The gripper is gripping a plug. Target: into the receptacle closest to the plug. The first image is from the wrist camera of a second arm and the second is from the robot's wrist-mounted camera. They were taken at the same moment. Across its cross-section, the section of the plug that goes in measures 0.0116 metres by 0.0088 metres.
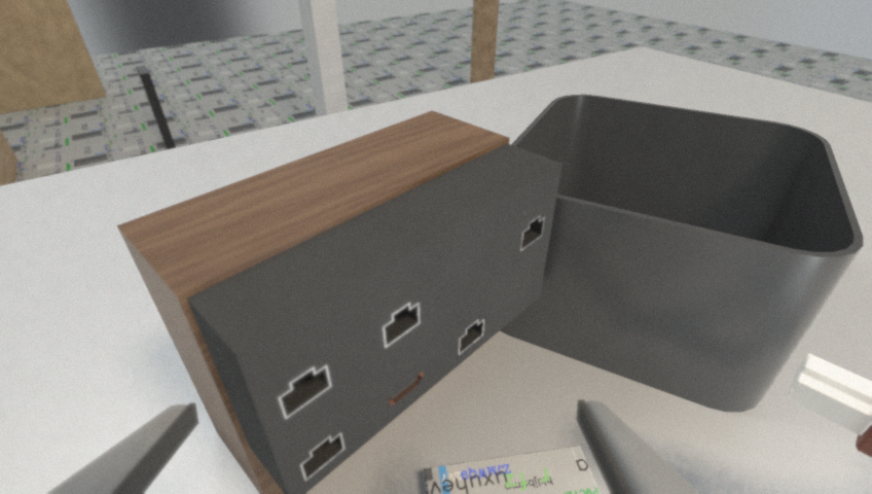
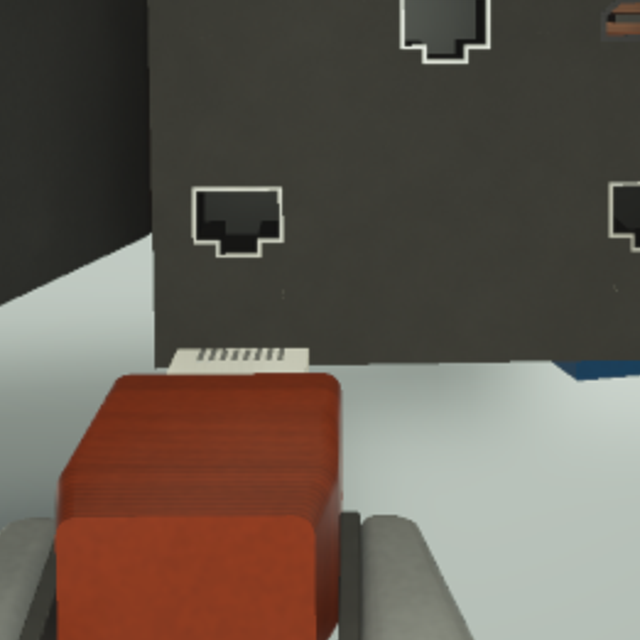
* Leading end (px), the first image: x=797, y=375
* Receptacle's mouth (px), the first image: x=532, y=233
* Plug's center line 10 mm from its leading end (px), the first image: x=845, y=398
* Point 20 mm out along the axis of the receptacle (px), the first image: x=582, y=257
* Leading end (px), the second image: x=243, y=384
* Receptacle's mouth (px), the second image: x=237, y=215
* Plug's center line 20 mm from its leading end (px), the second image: x=221, y=465
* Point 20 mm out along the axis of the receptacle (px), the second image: x=229, y=242
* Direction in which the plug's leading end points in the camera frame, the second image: [0.00, -0.07, 1.00]
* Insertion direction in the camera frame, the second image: [-0.03, -0.07, 1.00]
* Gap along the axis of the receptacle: 83.1 mm
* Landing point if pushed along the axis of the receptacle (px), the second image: x=273, y=214
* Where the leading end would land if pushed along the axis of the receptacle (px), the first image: x=523, y=240

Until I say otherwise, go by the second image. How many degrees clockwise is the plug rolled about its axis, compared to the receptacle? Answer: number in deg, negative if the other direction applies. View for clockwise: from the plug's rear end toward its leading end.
0

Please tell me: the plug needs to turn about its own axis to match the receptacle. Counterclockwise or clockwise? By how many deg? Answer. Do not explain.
0°

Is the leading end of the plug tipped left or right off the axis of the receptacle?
Right

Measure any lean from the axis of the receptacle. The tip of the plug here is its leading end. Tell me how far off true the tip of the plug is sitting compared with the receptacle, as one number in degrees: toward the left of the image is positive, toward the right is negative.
-2°

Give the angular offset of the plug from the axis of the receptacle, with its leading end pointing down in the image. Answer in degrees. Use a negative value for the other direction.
0

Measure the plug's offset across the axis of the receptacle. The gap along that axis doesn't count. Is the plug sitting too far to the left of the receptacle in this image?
No

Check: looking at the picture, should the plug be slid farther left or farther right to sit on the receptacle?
Farther left
